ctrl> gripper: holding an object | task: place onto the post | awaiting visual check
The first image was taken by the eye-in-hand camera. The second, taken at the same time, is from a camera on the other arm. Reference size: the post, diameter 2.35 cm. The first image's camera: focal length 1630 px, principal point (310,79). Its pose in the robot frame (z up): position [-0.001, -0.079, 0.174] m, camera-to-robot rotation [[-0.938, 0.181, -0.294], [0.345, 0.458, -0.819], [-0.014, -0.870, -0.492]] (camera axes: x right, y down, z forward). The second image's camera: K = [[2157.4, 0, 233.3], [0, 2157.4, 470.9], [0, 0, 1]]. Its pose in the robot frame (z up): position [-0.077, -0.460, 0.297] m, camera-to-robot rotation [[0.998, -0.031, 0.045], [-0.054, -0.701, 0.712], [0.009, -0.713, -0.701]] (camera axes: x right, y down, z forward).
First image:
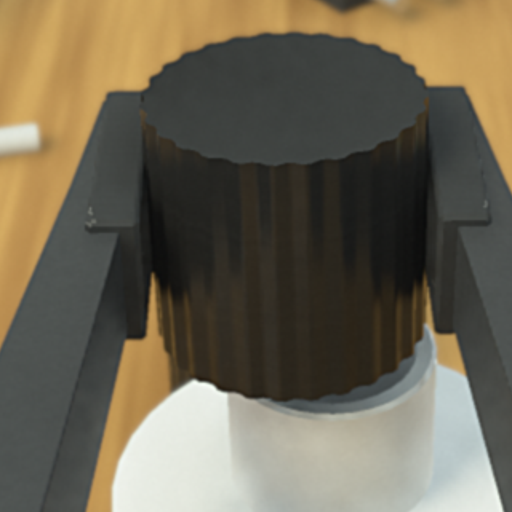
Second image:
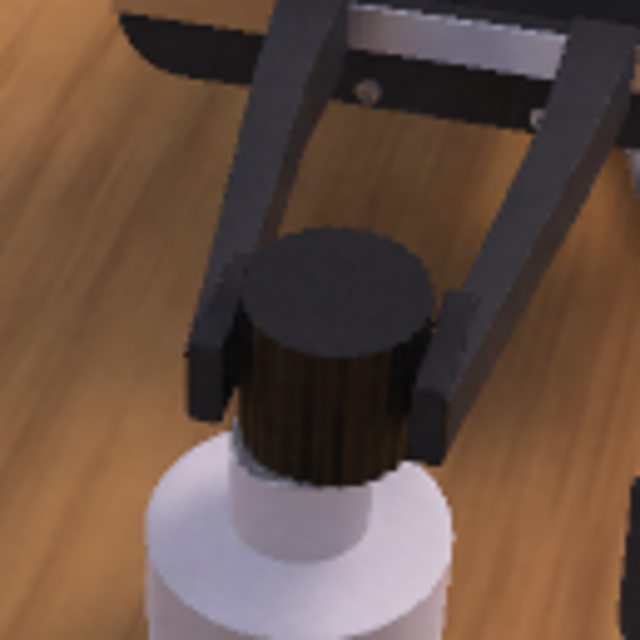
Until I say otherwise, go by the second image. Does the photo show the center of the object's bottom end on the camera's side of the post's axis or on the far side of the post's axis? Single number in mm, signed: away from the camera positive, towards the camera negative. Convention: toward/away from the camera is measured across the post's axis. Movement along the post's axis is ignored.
-0.6
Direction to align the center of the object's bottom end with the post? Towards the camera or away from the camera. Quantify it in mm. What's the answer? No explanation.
0.6 mm away
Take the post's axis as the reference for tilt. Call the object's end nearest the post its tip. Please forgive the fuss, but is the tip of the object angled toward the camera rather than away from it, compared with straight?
No
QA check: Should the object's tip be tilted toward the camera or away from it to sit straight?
The tip should be tilted 2° toward the camera.
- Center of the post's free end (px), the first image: (330,346)
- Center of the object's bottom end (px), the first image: (292,317)
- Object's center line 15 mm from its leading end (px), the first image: (288,200)
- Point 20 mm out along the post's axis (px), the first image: (329,195)
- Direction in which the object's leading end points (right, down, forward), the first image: [0.02, 0.89, 0.46]
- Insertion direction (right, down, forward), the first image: [0.01, 0.87, 0.49]
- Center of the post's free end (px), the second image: (302,436)
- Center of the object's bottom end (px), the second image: (329,420)
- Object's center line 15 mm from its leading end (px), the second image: (333,352)
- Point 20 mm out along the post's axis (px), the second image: (307,342)
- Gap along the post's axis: 4.4 mm
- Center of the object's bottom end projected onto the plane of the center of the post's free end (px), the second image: (328,440)
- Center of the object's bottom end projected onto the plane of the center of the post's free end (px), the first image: (292,348)
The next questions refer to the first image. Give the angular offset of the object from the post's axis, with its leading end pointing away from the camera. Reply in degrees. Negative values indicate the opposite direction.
-2
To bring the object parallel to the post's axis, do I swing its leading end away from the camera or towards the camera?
Away
